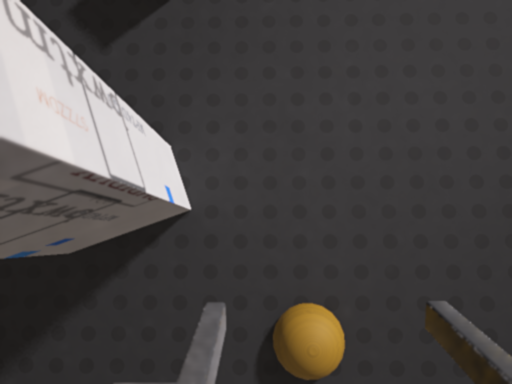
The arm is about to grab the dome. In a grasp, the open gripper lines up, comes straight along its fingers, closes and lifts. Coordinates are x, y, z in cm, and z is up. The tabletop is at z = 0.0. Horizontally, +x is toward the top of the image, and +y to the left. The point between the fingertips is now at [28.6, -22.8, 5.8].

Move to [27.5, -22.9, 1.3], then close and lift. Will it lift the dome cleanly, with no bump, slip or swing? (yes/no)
no

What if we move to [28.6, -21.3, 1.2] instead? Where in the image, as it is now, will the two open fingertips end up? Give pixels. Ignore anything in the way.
[206, 295] and [349, 294]

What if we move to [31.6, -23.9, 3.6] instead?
[261, 228] and [424, 226]

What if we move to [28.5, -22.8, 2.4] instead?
[234, 301] and [388, 300]
